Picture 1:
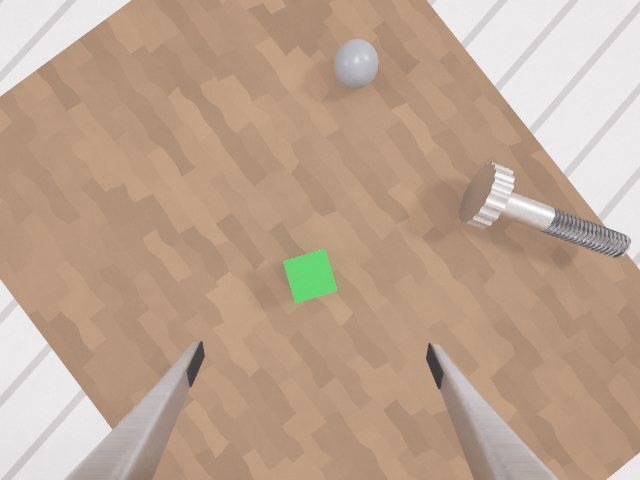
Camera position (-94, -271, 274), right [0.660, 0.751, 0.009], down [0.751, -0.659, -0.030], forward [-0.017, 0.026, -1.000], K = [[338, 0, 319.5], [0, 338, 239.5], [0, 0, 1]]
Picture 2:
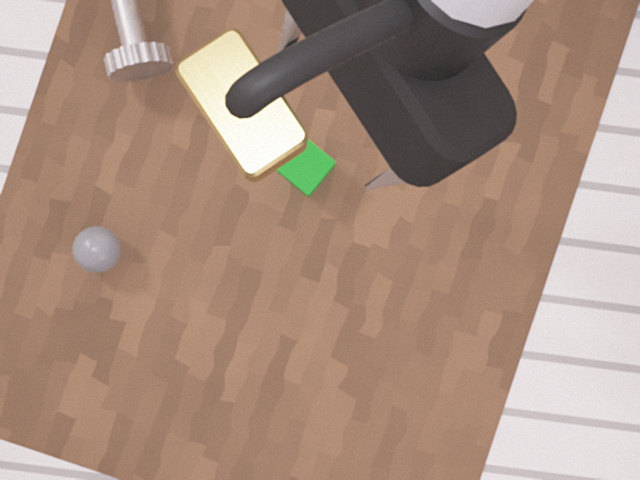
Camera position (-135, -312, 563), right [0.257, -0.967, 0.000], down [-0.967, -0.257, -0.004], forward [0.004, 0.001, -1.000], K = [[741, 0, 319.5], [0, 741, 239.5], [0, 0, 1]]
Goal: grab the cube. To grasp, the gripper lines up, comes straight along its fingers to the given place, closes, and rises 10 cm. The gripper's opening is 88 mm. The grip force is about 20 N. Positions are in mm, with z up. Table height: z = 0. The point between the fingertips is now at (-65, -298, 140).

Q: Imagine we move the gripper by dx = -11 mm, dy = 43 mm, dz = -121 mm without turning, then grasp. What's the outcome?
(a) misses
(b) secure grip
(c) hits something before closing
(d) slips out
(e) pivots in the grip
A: c
